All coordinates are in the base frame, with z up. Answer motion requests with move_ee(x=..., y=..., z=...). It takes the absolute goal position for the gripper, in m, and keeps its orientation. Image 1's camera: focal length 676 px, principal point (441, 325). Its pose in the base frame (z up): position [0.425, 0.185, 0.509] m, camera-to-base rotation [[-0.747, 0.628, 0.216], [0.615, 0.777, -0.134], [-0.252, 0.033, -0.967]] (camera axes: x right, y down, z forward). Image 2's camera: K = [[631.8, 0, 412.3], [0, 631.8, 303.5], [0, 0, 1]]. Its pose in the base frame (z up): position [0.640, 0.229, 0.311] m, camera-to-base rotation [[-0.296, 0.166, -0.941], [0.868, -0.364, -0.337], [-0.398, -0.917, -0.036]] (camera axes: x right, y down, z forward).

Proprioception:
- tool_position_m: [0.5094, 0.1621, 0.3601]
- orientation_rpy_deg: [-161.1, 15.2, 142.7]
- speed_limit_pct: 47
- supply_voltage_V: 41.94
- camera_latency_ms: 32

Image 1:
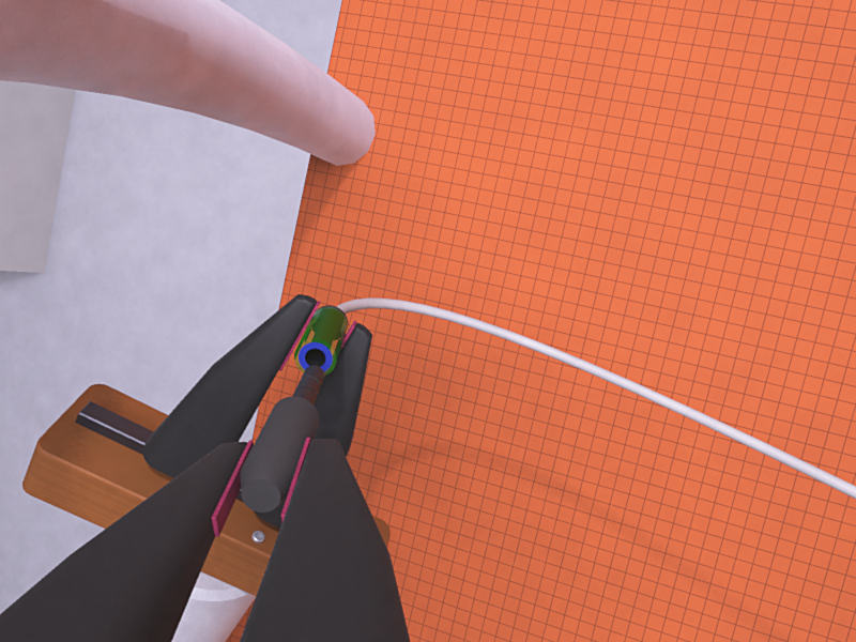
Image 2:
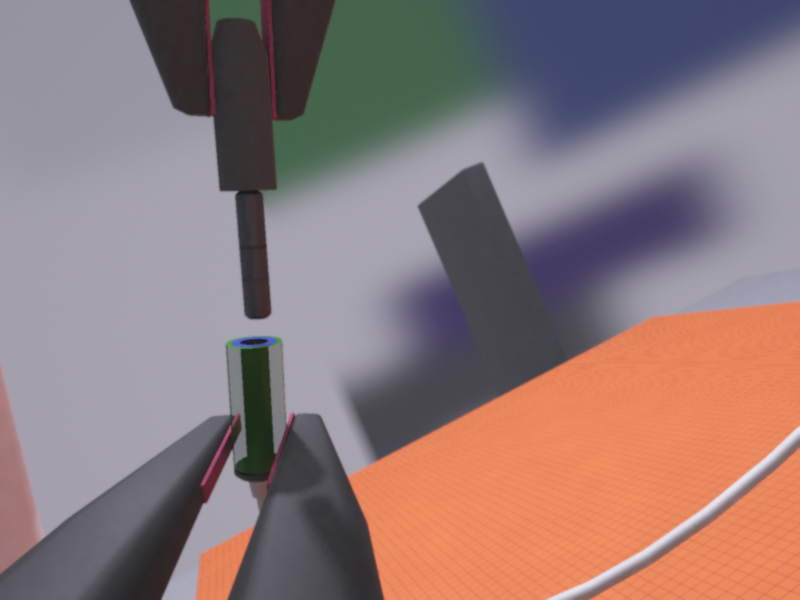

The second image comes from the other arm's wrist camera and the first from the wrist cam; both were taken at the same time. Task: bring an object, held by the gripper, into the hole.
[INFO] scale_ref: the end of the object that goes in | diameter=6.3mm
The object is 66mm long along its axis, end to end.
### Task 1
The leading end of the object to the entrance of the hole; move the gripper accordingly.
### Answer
move_ee(x=0.5082, y=0.1575, z=0.3553)
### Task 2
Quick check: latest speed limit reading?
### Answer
47%
